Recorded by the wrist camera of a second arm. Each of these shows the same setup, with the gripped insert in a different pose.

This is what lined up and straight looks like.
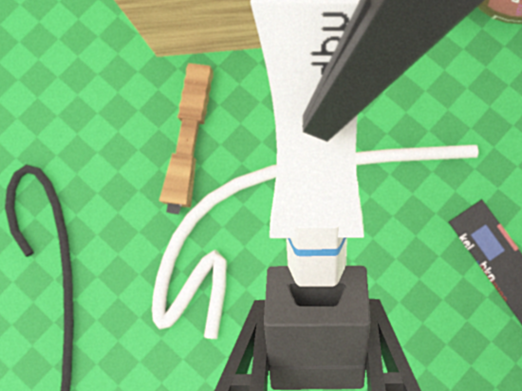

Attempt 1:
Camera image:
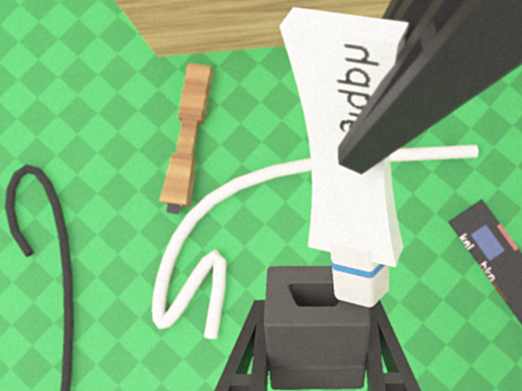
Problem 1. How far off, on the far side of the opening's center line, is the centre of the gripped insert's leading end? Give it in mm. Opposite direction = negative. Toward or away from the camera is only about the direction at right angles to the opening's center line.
-1
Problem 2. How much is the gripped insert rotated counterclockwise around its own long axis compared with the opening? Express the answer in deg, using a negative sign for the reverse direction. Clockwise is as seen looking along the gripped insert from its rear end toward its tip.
-21
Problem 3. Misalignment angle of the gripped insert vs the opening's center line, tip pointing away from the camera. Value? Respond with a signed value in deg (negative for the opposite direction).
0
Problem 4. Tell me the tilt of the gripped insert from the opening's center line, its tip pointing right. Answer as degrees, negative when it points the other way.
4

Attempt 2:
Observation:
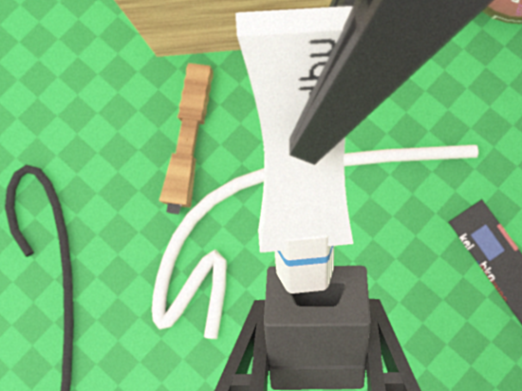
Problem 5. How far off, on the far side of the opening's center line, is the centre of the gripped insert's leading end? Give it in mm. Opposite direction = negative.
0
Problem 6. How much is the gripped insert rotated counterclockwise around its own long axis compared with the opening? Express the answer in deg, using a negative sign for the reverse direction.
6
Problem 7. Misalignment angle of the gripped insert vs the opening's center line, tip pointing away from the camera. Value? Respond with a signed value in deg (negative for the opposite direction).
4
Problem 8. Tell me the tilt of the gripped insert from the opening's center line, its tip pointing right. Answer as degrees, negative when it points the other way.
0
